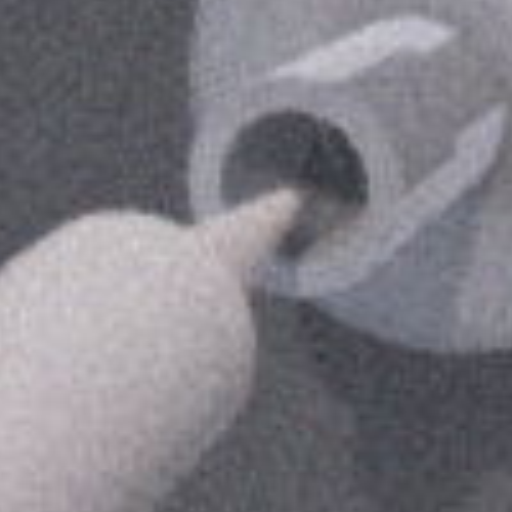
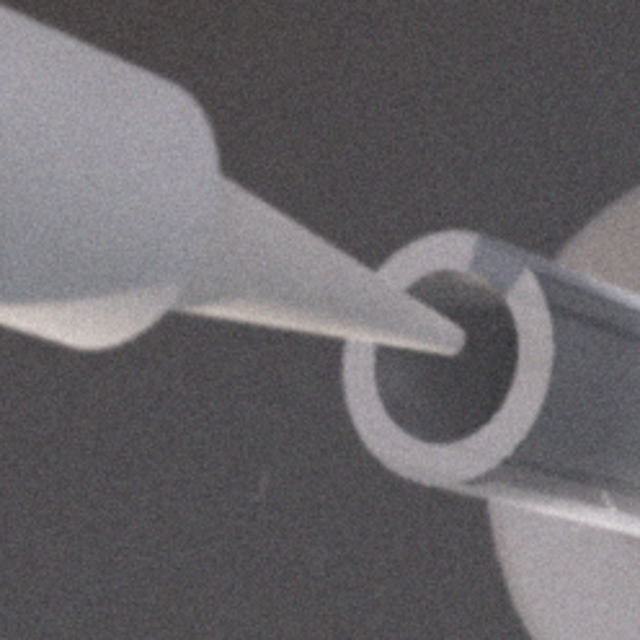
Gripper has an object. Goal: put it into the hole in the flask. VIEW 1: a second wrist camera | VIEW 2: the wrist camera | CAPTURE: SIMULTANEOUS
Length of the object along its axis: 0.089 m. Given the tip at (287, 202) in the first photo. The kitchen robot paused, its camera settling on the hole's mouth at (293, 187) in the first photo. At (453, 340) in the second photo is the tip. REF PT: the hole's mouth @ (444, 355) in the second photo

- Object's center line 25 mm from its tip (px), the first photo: (183, 291)
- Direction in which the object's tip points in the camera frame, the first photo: [0.27, -0.35, 0.90]
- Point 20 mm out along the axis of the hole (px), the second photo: (271, 300)
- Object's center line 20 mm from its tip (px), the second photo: (275, 272)
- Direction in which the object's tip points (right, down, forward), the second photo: [0.66, 0.35, 0.66]
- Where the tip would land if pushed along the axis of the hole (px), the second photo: (454, 340)
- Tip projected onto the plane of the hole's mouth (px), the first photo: (287, 201)

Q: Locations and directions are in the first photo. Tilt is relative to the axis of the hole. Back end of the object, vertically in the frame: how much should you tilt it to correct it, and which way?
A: 2°, up

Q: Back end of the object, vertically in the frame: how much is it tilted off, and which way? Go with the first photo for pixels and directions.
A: 2°, down

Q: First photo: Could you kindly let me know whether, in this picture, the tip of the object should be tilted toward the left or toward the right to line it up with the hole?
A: The tip should be tilted toward the right.

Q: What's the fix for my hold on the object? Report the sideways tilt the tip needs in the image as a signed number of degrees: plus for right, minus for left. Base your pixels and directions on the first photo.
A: 2°

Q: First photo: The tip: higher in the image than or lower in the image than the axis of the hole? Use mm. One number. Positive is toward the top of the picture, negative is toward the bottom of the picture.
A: -1.2
